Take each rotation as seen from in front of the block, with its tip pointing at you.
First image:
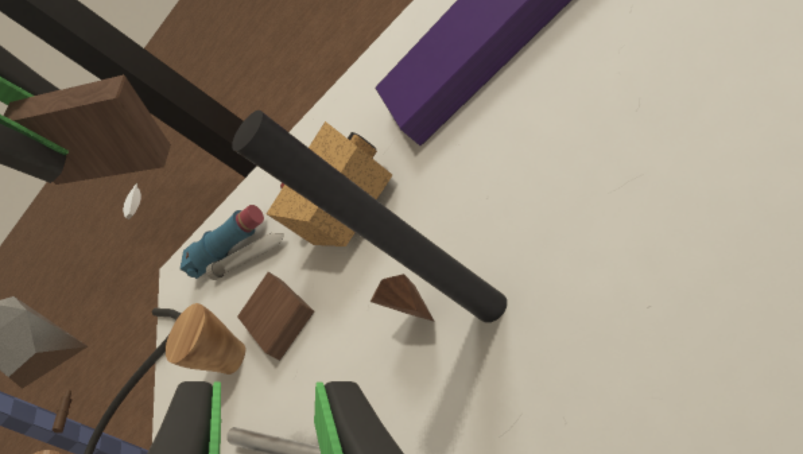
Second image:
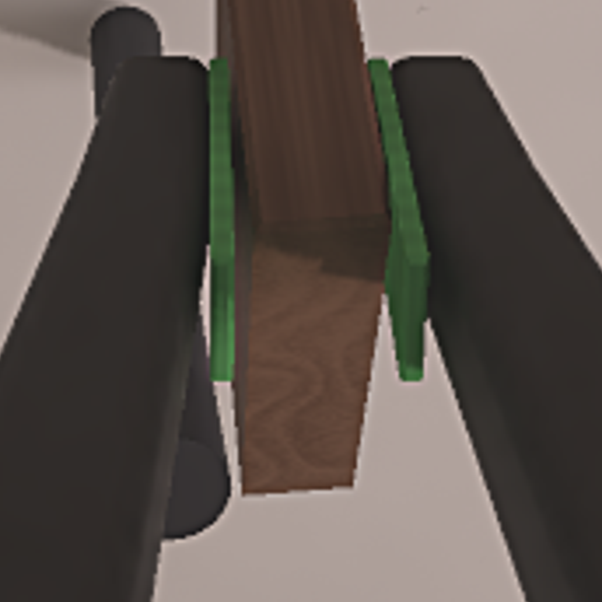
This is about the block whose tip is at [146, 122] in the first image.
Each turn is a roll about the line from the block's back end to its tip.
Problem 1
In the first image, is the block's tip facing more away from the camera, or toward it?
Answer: toward

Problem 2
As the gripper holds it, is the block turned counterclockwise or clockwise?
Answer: clockwise

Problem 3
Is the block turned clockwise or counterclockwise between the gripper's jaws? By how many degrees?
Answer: clockwise, 4.6°
